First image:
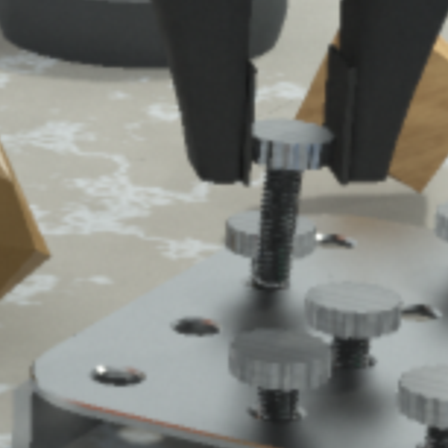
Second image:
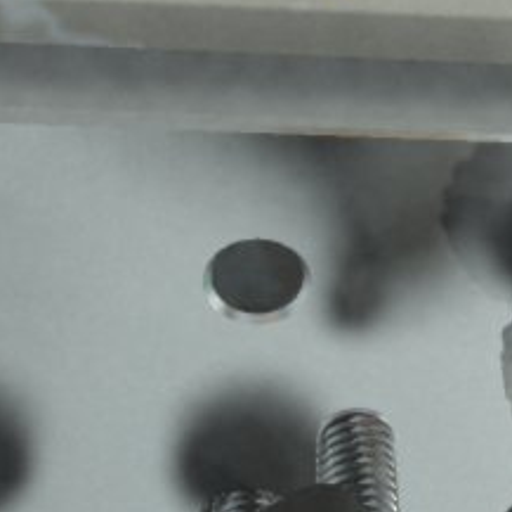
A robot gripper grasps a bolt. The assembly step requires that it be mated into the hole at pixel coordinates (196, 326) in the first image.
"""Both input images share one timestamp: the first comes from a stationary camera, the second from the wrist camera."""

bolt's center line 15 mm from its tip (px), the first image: [282, 186]
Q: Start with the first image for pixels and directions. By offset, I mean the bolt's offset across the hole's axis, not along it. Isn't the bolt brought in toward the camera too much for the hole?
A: No
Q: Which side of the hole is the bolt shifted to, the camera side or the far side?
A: The far side, 3.7 mm.
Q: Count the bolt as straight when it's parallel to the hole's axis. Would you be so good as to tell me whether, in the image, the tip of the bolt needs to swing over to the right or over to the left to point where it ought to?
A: It needs to swing 3° over to the right.
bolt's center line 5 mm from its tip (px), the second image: [357, 487]
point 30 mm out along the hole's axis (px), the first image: [206, 137]
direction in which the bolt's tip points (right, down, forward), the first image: [-0.08, 0.93, 0.35]
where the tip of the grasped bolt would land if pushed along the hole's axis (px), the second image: [354, 369]
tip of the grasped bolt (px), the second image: [355, 434]
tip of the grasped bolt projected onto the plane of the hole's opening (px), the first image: [268, 322]
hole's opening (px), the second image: [257, 282]
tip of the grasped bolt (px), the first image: [271, 280]
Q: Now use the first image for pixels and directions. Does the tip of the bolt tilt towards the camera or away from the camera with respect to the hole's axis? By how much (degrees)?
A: 1° towards
